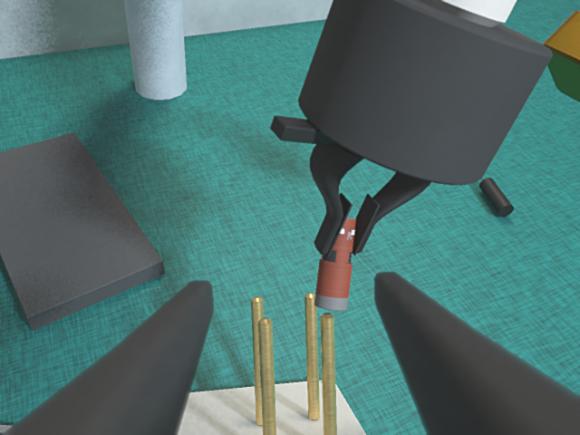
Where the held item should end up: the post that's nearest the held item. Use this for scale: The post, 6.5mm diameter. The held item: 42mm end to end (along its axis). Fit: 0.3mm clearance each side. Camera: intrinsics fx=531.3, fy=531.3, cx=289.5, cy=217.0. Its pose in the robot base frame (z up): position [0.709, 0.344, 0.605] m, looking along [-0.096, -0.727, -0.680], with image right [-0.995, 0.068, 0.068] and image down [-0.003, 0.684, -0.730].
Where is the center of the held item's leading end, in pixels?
[330, 307]

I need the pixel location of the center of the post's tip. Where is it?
[327, 313]

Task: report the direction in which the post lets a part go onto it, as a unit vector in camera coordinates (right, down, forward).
[0.03, 0.99, 0.10]

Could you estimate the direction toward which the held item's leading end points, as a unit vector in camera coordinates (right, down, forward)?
[-0.12, 0.99, 0.01]

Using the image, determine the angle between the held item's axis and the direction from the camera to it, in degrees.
80.6 deg

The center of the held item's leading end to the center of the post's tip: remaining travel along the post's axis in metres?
0.002 m

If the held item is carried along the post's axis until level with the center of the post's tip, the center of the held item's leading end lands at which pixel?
[330, 312]

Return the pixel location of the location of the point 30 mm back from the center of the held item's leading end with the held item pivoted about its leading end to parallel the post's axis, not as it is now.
[328, 243]

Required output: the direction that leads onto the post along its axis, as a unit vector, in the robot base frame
[-0.05, 0.61, -0.79]

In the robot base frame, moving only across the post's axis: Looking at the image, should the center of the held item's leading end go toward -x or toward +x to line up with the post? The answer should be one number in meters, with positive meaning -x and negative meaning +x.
-0.002

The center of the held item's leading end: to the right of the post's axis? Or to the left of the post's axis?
Right

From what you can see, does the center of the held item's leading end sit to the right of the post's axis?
Yes

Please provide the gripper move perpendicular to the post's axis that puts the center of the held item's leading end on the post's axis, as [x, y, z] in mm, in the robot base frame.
[2.0, 1.6, 1.1]

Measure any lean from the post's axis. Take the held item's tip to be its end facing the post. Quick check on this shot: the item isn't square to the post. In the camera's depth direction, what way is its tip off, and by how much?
Toward the camera, 5.9°

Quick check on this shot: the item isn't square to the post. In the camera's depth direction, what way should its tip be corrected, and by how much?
Away from the camera, 5.9°

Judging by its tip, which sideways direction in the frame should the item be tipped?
Right

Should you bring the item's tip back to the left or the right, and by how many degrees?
The right, 8.4°

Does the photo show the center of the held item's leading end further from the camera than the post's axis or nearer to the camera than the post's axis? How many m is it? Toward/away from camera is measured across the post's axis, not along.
Further, 0.002 m

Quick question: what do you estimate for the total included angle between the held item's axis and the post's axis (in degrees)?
10.3 deg
